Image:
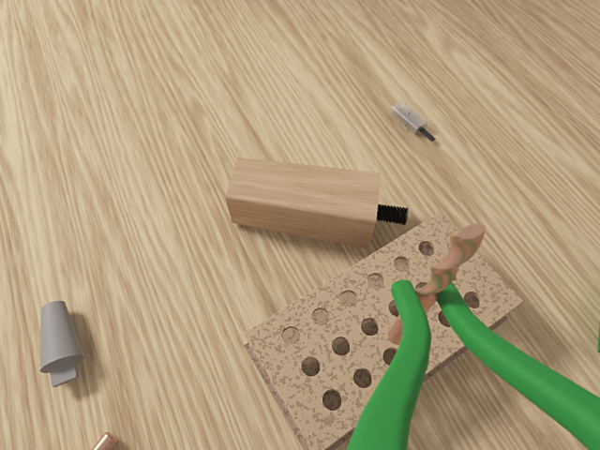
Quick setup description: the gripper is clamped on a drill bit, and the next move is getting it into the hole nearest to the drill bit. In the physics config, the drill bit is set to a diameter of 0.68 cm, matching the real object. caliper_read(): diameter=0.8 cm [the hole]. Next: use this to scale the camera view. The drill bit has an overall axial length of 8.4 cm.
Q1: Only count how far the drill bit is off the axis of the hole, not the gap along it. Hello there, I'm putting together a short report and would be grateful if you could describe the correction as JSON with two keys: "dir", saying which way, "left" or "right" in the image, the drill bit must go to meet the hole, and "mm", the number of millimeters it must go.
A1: {"dir": "right", "mm": 1.5}
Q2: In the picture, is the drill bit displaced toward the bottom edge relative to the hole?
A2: No
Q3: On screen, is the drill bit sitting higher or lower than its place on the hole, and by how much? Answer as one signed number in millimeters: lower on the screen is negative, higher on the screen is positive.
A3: +3.8 mm
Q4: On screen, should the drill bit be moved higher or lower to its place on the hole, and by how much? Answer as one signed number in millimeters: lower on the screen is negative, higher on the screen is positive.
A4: -3.8 mm
